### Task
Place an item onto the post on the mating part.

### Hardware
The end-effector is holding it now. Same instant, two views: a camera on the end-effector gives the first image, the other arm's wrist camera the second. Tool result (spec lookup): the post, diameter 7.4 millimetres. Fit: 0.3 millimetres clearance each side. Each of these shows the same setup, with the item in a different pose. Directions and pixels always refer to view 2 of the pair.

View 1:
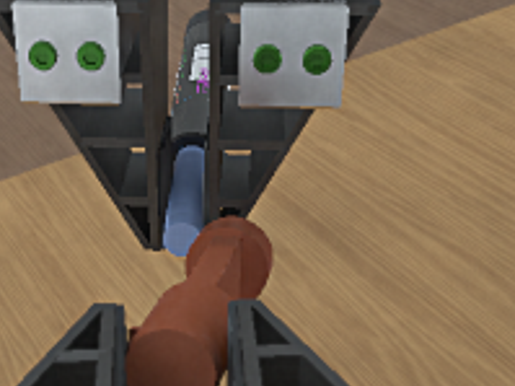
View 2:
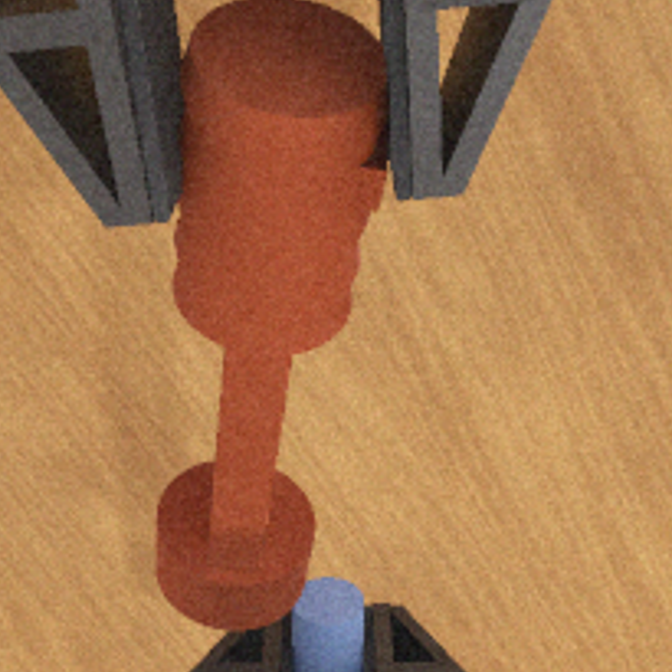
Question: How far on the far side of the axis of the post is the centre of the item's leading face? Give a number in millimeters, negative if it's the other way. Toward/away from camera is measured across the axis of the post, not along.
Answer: 2

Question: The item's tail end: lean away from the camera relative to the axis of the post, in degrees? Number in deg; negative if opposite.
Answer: -15

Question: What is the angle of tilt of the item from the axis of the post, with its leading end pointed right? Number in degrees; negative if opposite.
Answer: -7

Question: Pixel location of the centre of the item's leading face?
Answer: (231, 569)

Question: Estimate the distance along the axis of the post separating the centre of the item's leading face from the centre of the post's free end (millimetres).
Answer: 3 mm

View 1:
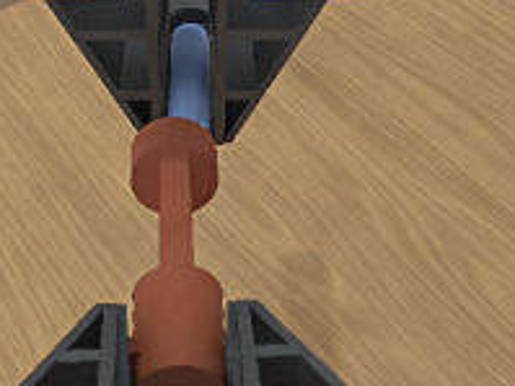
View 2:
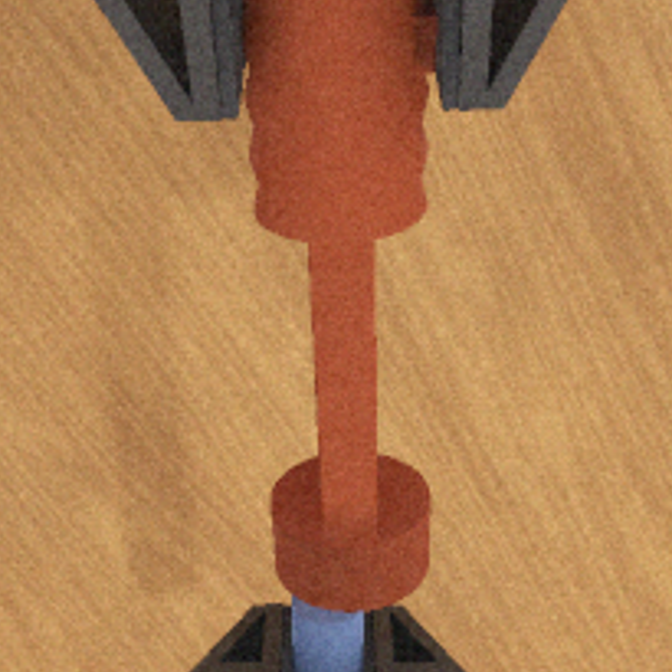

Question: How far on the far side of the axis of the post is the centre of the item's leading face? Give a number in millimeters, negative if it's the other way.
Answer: 0

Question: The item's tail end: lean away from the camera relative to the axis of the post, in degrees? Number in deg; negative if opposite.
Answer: -1

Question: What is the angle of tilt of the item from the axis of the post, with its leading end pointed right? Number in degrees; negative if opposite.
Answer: 2

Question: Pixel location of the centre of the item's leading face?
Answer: (352, 563)

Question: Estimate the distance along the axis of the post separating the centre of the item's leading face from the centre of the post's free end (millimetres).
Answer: 5 mm

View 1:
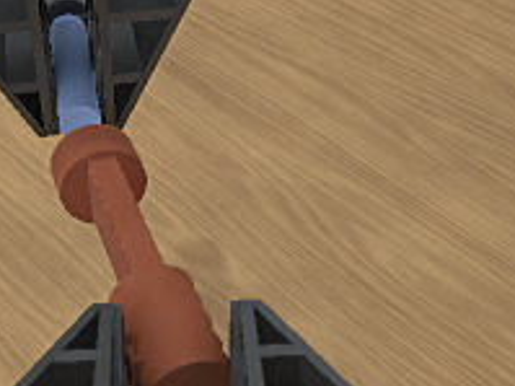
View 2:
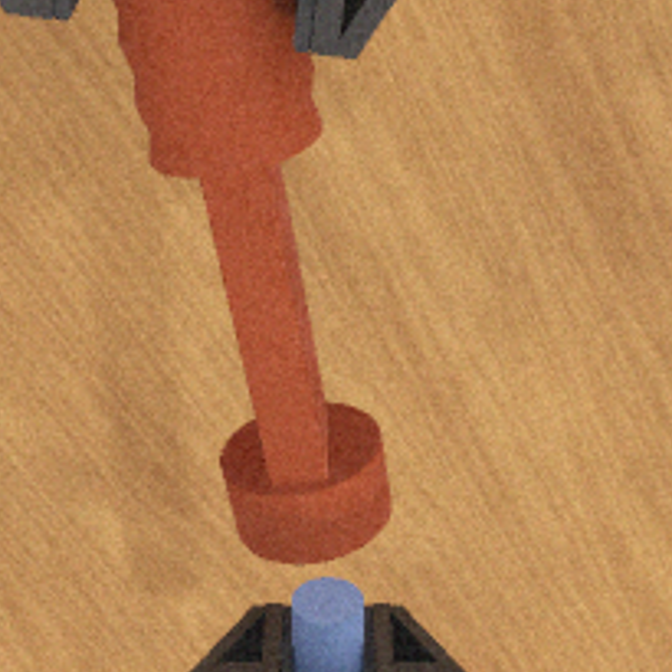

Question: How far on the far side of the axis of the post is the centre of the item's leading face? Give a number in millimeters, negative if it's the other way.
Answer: 1

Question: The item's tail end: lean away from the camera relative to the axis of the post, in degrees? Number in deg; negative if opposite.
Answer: 0

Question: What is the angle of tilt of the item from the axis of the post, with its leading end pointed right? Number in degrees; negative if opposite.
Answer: 9

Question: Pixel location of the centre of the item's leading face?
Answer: (314, 516)

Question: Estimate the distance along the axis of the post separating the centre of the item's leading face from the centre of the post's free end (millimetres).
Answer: 10 mm

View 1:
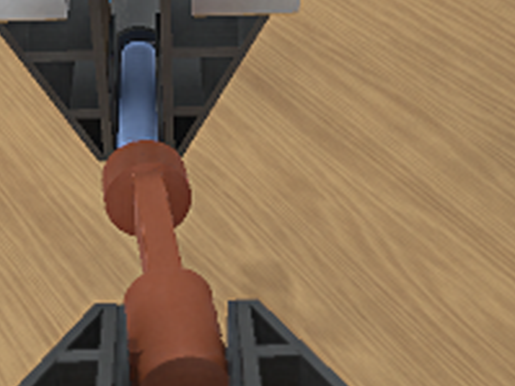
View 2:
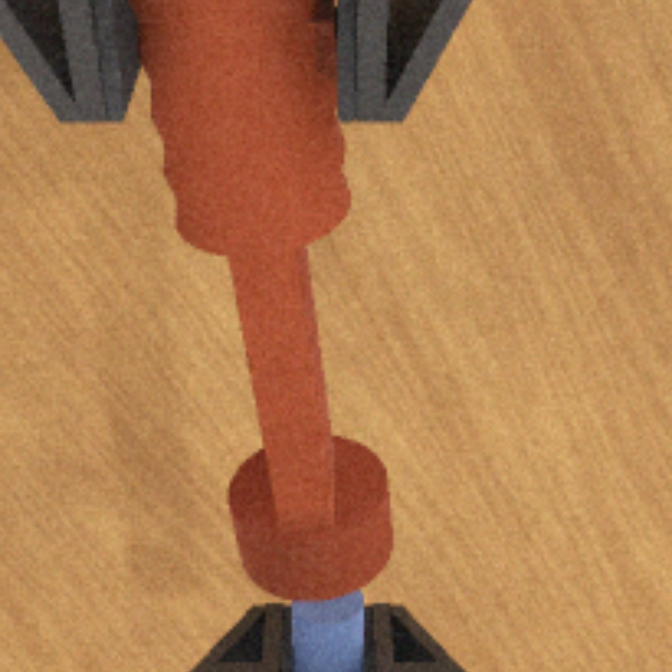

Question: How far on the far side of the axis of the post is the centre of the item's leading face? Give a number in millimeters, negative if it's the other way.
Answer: 1

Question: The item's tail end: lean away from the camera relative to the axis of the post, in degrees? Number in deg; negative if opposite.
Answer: -6

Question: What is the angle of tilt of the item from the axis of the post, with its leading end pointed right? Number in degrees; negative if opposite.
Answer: 6

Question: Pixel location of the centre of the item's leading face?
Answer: (317, 548)

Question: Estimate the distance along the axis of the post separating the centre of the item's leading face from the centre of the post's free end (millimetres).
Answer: 6 mm

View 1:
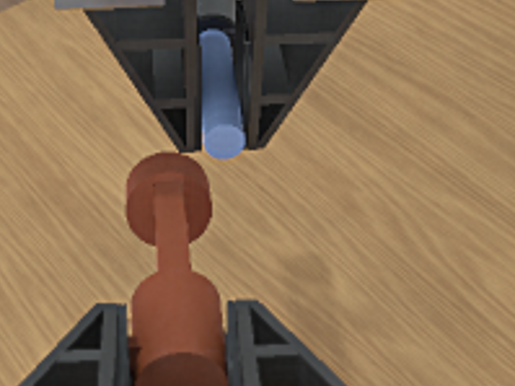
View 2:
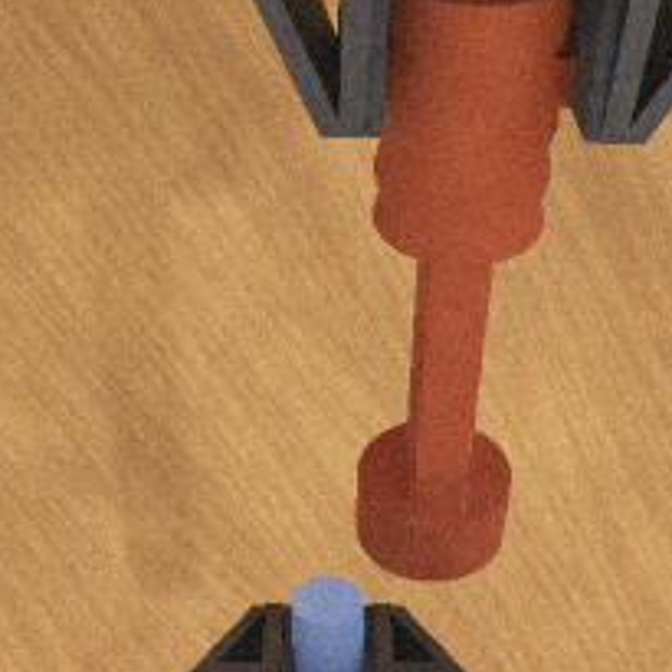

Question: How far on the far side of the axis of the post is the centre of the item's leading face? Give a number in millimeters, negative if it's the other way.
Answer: 7

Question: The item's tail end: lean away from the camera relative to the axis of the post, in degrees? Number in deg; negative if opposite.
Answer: -9

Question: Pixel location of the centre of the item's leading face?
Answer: (429, 528)

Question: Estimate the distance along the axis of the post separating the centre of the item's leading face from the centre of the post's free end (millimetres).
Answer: 4 mm

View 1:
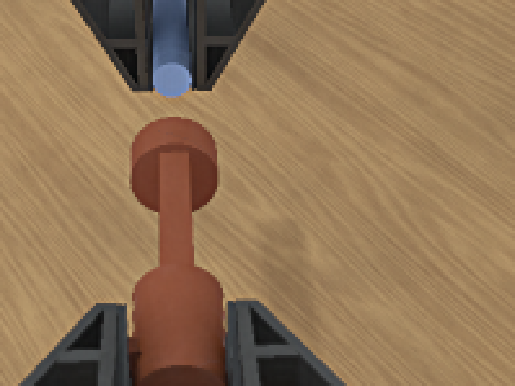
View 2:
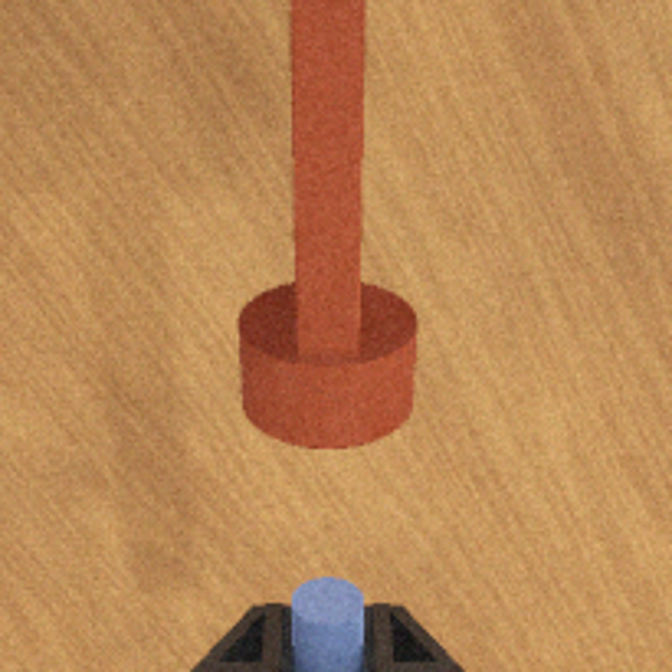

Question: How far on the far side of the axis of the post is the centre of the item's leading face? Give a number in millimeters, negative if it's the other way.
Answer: 0

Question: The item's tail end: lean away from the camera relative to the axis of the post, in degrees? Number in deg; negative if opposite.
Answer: 0

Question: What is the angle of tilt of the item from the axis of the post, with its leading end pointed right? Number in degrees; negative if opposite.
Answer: 0

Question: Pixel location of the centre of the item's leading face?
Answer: (327, 403)

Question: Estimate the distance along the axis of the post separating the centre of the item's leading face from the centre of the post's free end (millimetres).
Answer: 23 mm
